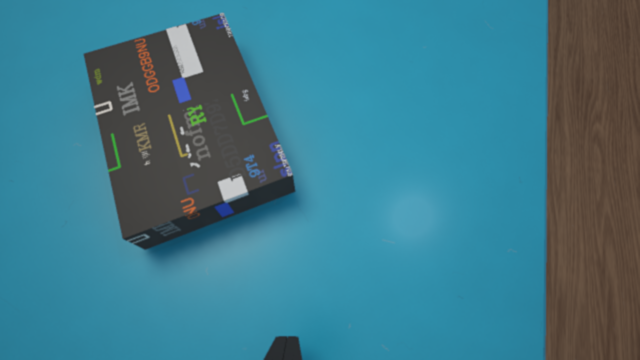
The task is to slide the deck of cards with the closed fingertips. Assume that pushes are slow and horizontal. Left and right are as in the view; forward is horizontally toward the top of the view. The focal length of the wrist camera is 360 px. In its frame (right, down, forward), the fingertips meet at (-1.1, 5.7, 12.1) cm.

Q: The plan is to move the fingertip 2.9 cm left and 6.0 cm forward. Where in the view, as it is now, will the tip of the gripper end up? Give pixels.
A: (219, 184)

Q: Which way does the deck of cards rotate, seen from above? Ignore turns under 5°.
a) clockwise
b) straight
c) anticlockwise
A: b
